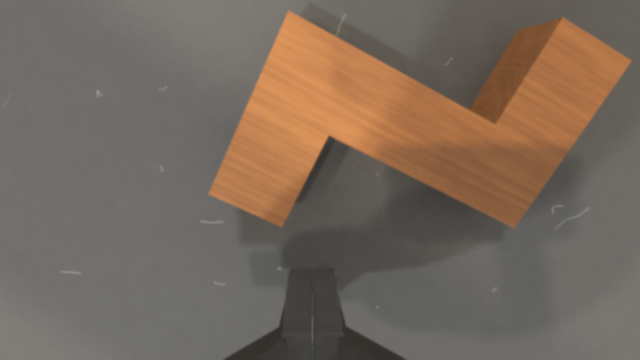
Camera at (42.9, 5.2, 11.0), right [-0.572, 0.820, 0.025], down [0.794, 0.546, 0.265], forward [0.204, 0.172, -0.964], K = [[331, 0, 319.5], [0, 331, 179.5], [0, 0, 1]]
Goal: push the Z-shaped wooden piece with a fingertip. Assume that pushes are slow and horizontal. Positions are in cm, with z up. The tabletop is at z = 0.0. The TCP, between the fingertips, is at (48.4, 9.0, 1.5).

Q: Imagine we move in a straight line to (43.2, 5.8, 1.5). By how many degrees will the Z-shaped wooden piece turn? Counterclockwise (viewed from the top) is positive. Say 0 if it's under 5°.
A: -24

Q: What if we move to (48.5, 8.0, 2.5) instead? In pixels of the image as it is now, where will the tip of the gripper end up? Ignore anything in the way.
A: (281, 302)

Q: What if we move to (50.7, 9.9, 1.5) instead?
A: (295, 356)

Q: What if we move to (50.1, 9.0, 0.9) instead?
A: (284, 323)
